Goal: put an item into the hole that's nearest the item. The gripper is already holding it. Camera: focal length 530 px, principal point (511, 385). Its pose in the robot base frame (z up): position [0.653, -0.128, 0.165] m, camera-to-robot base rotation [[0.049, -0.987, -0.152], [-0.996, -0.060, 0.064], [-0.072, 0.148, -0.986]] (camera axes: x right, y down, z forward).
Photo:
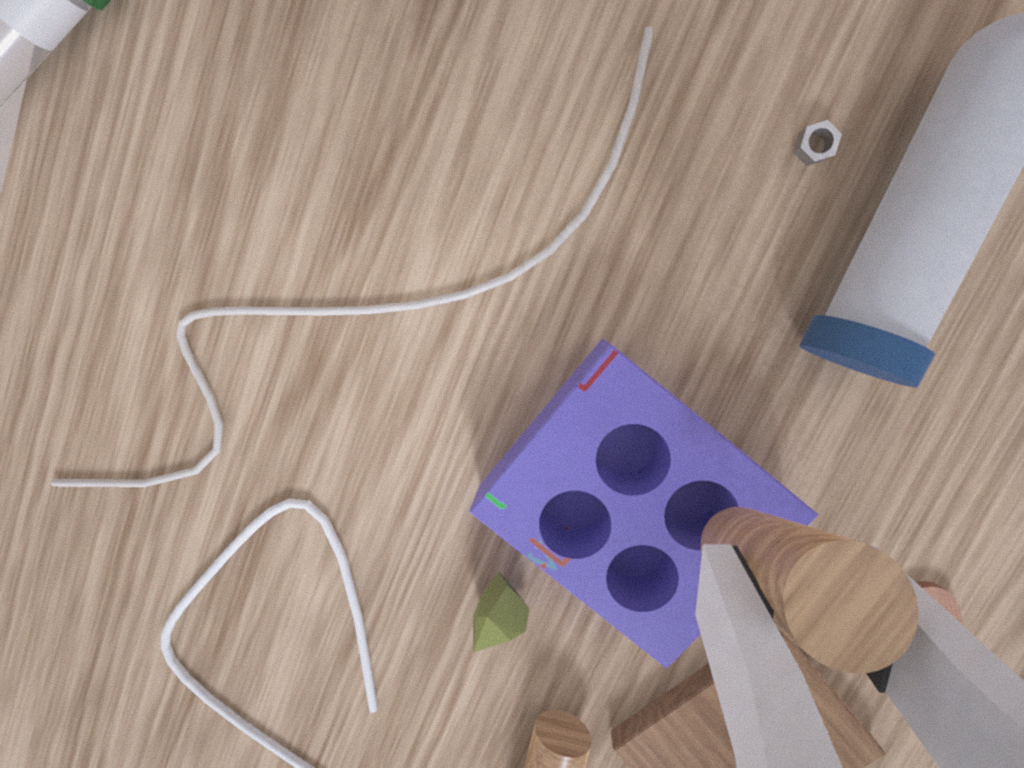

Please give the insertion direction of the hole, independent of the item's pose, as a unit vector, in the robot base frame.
[0.00, 0.00, -1.00]

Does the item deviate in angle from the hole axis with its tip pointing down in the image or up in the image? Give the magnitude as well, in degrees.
Down, 16°

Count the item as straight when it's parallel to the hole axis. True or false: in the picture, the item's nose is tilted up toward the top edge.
False

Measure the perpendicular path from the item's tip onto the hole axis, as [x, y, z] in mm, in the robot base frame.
[0.0, 4.3, 0.0]

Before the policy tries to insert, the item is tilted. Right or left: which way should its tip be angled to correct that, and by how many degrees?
Left, 2 degrees

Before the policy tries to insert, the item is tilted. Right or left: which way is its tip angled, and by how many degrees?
Right, 2 degrees

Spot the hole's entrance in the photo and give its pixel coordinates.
(701, 515)

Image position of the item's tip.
(741, 547)

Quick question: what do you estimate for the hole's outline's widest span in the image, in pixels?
76 px

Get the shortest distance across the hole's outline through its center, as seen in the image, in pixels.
70 px

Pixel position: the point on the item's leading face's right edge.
(782, 548)

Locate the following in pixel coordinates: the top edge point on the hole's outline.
(703, 480)

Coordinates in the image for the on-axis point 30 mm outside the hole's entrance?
(740, 569)

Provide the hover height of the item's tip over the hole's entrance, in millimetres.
18.5 mm

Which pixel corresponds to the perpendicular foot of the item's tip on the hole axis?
(723, 545)

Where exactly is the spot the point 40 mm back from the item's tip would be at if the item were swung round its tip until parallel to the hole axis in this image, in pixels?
(827, 656)

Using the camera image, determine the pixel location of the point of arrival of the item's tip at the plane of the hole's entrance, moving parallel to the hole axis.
(717, 516)
